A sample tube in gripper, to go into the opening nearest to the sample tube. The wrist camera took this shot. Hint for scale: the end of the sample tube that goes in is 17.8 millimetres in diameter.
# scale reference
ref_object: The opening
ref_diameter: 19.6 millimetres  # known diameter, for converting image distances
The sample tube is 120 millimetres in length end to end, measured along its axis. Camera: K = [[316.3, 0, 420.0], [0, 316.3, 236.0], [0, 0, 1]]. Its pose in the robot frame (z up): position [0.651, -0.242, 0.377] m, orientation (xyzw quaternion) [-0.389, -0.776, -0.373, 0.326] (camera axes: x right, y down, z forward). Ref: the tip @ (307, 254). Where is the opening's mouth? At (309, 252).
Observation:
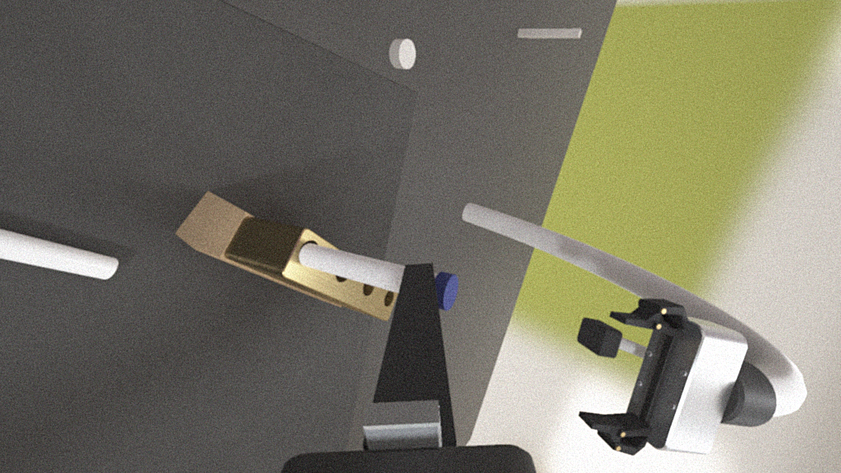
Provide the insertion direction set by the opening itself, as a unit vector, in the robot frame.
[0.19, 0.00, -0.98]
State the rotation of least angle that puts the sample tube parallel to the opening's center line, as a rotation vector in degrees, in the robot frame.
[0, 0, 0]
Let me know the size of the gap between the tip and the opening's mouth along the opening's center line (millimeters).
0.2 mm
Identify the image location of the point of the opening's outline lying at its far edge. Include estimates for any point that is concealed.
(318, 254)
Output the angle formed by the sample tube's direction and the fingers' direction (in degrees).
61 degrees
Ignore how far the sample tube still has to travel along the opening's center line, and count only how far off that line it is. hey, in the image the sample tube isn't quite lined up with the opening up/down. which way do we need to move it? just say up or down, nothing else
up
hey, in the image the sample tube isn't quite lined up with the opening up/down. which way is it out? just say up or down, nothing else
down
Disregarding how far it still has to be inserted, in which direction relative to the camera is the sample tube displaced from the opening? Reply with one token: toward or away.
toward
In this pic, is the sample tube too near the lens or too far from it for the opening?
Too near
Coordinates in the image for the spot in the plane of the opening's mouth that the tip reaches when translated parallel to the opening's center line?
(307, 254)
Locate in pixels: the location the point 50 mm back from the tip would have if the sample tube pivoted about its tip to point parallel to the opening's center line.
(358, 267)
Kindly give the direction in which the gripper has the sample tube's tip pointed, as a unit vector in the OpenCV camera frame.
[-0.88, -0.16, 0.45]
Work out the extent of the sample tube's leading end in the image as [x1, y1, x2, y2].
[299, 244, 315, 264]
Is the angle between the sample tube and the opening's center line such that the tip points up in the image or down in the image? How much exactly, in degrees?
0 degrees
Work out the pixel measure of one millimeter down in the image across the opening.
1.3
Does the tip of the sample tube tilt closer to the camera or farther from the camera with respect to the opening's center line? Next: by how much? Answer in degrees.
0 degrees
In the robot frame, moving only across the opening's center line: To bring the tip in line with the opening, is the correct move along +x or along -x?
-x
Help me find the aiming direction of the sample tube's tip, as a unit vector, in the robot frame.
[0.19, 0.00, -0.98]
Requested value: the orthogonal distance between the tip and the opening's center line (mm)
2.5 mm
